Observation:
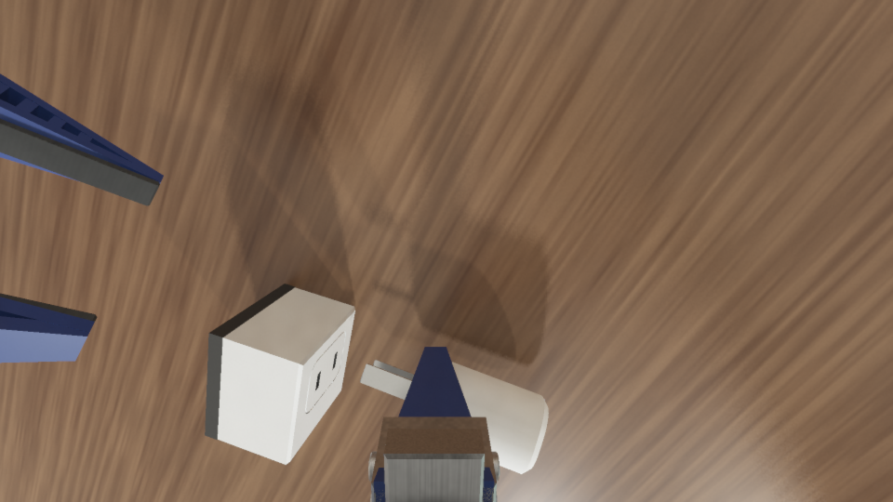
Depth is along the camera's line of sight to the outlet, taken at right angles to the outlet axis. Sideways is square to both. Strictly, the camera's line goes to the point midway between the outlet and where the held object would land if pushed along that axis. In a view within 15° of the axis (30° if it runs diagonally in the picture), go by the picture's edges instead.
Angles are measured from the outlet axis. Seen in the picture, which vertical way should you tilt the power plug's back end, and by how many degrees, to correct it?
Up, 2°
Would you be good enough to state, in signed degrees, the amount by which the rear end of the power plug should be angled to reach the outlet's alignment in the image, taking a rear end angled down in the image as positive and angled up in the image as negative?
-2°
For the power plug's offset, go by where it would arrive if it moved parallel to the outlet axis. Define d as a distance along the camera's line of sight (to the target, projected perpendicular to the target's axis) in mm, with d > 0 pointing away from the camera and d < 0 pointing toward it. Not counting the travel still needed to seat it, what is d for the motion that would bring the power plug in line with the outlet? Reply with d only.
3.0
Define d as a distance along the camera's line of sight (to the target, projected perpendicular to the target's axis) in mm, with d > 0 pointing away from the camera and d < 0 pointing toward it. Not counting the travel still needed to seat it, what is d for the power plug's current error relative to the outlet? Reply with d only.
-3.0
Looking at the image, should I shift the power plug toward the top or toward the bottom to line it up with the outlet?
Shift it toward the bottom of the image.
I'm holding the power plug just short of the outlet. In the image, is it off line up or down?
up
